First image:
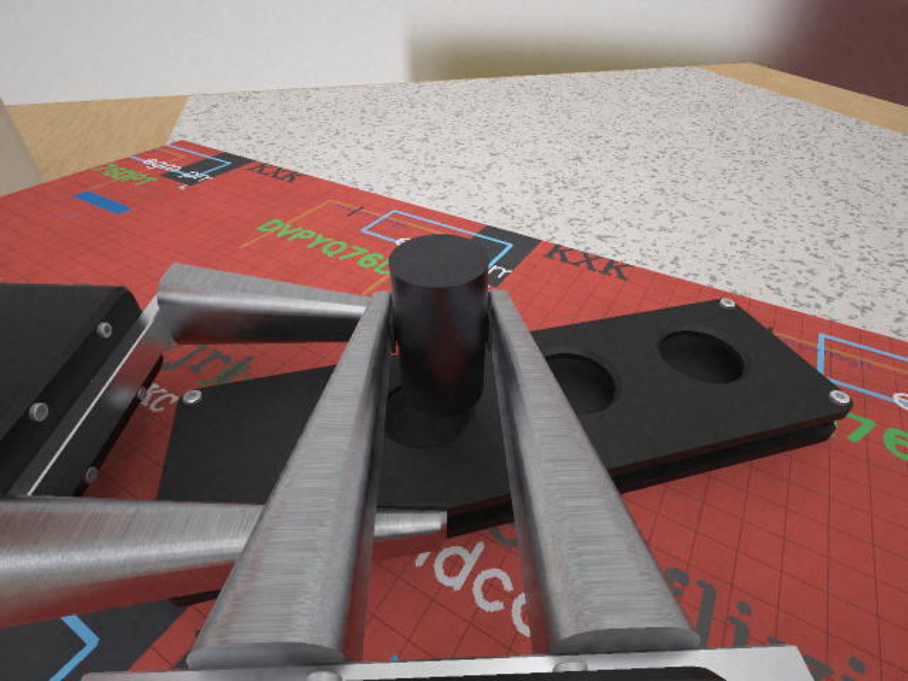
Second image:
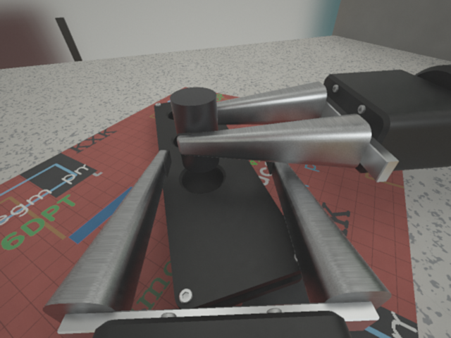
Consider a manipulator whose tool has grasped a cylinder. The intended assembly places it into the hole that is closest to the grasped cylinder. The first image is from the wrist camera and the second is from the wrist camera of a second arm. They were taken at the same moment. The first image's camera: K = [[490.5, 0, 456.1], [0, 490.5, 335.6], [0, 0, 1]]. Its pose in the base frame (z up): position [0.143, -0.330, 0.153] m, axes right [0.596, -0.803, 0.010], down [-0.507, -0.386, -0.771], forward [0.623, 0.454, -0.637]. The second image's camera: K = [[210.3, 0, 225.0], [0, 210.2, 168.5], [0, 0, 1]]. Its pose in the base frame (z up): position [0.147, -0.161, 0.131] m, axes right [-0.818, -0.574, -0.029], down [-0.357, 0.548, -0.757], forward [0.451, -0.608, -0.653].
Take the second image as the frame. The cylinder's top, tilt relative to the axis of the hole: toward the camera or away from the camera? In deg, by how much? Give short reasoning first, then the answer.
If it were straight, the cylinder would be seen about 52° from end-on
It's seen about 51° from end-on
Its top leans 52 - 51 = 1° toward the camera, so its tip points away from the camera
So: 1 deg toward
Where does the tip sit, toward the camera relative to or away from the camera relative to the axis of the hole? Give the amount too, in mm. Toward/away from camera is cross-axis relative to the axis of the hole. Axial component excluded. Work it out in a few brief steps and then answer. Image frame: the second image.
The second image: tip at (201, 160), hole at (202, 176)
The first image: tip at (442, 385), hole at (425, 406)
Let g be the gap along the axis, d the offset away from the second image's camera, and s the offset to the right in the second image
s ≈ 0.5 mm
In the second image it looks 12.3 mm out along the axis: 0.74 g + 0.67 d = 12.3
In the first image it looks 6.6 mm across the axis (right is positive): 1.0 d + 0.06 s = 6.6
Solving: g = 10.7 mm, d = 6.6 mm
So: 6.6 mm away
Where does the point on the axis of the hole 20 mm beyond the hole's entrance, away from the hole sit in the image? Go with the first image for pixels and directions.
(423, 366)
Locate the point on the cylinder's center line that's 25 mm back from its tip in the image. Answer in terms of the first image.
(441, 331)
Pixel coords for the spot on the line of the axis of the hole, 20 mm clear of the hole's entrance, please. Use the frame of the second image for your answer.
(199, 156)
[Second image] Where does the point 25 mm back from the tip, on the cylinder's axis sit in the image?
(197, 133)
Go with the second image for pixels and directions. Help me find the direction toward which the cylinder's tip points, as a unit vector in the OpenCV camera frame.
[0.01, 0.75, 0.66]
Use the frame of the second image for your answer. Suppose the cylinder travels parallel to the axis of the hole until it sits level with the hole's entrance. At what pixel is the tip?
(202, 170)
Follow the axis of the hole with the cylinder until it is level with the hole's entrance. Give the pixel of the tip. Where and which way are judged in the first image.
(443, 405)
